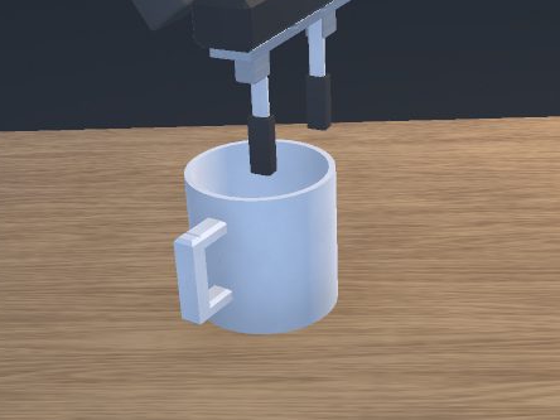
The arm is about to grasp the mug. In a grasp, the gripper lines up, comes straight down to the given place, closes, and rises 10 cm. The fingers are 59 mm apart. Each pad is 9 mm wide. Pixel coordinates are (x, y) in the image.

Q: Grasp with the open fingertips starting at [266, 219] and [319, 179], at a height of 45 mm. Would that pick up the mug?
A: Yes.
